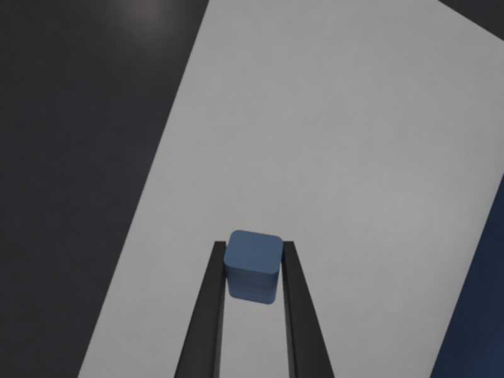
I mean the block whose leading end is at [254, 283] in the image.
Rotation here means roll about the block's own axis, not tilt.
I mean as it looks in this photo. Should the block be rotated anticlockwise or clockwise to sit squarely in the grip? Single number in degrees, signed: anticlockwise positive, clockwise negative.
11.2
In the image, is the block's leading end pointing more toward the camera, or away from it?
Away
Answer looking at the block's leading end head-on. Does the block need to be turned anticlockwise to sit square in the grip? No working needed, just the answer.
No
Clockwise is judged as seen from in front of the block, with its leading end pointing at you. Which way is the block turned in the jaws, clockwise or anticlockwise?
Anticlockwise
